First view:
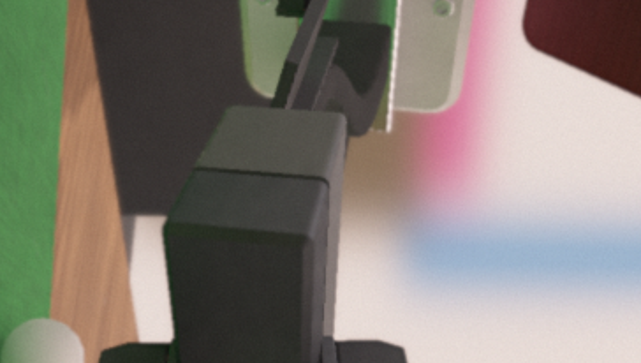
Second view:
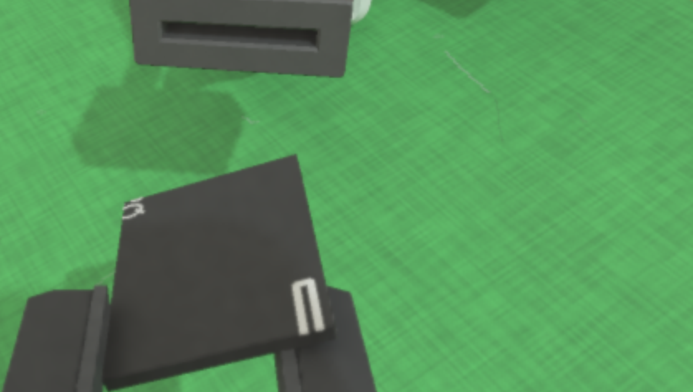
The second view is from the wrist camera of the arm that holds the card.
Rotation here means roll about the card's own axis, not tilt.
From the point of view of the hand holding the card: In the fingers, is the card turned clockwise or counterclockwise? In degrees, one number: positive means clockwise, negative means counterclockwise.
-17
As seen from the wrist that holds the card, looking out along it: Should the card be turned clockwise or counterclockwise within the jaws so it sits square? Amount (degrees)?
Clockwise, 17°
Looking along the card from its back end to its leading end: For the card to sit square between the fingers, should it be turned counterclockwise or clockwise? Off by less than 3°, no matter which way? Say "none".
Clockwise
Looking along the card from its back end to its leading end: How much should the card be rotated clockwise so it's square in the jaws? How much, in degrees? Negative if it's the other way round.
17
